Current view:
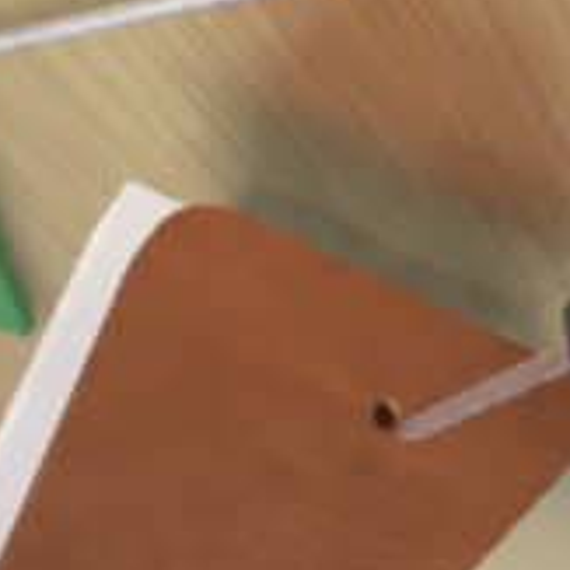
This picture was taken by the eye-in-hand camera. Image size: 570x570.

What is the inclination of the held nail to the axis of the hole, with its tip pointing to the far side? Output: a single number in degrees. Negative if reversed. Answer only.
0
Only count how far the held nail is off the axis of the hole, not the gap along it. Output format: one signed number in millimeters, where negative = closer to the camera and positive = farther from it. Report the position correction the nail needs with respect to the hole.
1.0
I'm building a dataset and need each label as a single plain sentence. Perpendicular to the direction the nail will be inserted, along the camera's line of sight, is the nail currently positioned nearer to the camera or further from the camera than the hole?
It is positioned nearer to the camera.
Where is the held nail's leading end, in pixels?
[396, 437]
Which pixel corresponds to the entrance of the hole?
[386, 414]
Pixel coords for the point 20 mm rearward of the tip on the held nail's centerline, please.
[492, 391]
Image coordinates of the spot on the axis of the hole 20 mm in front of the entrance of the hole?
[477, 367]
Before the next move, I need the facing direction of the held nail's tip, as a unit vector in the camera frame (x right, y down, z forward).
[-0.46, 0.50, 0.74]
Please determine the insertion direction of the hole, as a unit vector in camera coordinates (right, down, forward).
[-0.46, 0.50, 0.74]
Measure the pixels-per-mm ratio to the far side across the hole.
7.9
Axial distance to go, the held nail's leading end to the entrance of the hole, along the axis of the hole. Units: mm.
2.0 mm
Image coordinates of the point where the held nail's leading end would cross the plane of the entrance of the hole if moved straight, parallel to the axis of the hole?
[388, 441]
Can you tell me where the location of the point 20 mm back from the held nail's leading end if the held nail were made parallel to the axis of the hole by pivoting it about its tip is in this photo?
[492, 391]
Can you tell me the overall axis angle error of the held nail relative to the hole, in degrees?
0°
